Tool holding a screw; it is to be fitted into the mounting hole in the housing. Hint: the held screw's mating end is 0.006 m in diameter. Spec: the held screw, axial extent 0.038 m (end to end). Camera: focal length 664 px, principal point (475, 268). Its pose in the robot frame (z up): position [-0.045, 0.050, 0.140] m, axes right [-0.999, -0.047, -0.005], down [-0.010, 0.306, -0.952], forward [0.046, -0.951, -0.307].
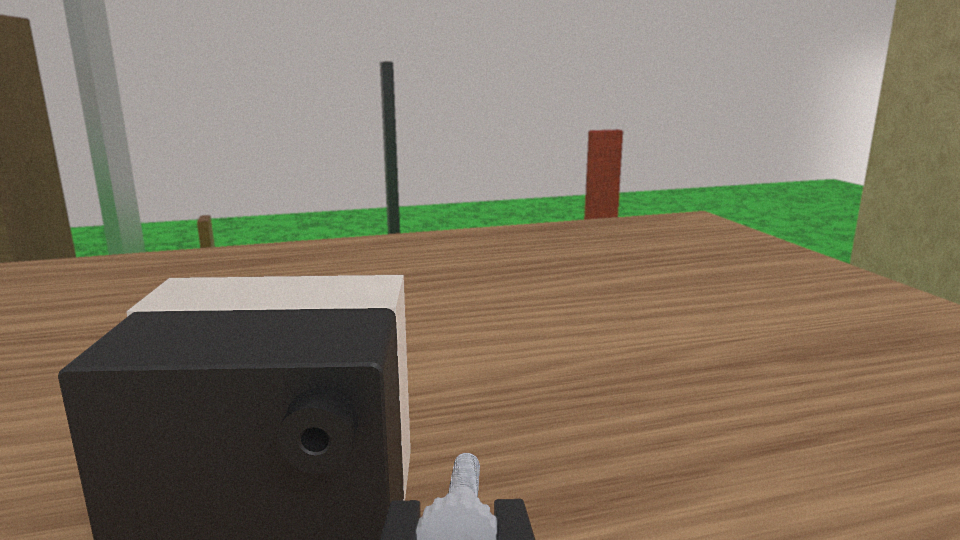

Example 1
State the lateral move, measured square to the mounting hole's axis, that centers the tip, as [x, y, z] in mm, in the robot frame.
[35.6, 2.7, 1.3]

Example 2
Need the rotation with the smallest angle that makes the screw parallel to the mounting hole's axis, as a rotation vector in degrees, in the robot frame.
[-14, -1, 3]

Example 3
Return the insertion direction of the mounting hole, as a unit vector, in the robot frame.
[0.08, -1.00, 0.00]

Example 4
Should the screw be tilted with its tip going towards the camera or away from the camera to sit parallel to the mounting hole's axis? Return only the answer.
towards

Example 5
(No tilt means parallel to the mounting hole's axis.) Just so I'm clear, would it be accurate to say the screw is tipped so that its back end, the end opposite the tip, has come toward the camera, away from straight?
Yes

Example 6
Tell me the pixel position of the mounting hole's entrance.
(314, 441)

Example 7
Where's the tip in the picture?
(466, 465)

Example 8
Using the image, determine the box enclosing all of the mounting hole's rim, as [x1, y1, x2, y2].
[300, 429, 328, 453]

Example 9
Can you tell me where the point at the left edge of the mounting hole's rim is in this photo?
(300, 439)

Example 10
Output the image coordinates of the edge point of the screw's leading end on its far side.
(464, 477)

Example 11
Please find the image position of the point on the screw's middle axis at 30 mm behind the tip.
(459, 524)

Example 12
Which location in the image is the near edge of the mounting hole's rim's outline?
(315, 429)

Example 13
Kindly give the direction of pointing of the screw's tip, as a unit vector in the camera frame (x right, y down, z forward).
[0.03, -0.06, 1.00]

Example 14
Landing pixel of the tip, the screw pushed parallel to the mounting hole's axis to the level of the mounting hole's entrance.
(466, 443)
